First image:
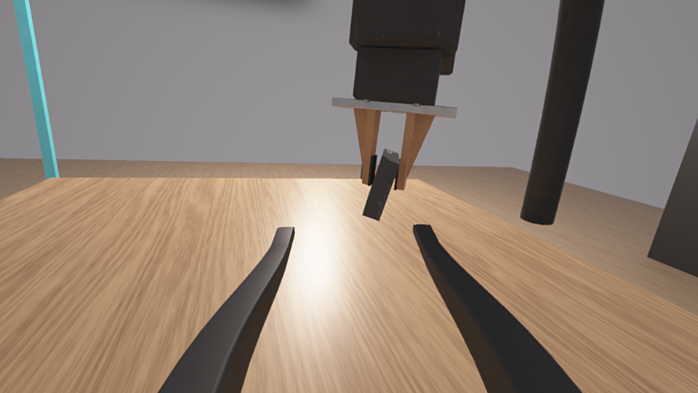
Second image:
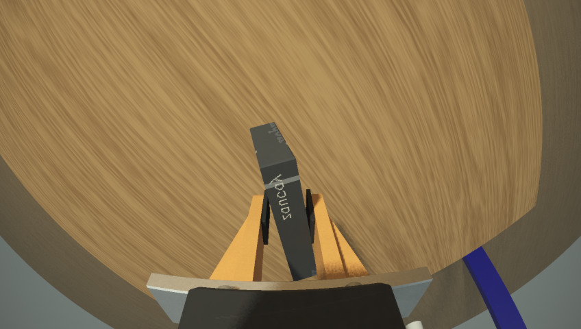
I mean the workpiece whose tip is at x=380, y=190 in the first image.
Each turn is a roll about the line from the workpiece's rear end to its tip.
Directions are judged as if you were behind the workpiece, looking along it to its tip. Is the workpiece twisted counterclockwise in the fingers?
yes
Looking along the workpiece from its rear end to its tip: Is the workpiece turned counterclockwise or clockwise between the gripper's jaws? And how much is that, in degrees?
counterclockwise, 12°
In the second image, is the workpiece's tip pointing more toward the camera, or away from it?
away
